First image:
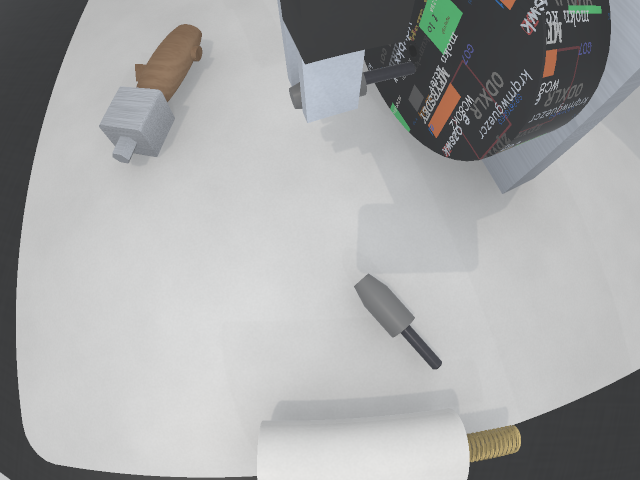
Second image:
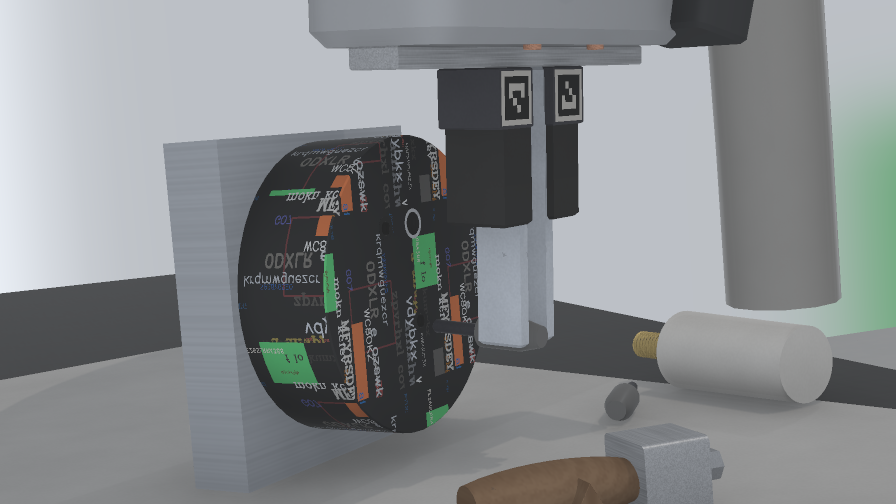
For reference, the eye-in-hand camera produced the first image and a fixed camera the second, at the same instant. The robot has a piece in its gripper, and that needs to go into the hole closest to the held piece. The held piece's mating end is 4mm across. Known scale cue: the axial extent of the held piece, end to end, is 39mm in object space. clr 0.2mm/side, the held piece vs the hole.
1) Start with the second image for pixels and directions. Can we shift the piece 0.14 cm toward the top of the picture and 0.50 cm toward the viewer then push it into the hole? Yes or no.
No. Swing the piece's rear end 5 degrees toward the top of the picture and 4 degrees away from the viewer, pivoting on its tip. Then make that move, and slide it straight in.
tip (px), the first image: (413, 67)
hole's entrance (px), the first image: (412, 51)
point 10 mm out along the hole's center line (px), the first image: (385, 57)
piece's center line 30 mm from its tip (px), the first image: (321, 90)
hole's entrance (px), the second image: (420, 320)
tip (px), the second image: (435, 325)
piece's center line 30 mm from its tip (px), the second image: (516, 334)
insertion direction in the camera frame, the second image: [-0.85, 0.02, 0.52]
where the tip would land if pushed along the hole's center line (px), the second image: (429, 325)
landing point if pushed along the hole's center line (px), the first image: (419, 66)
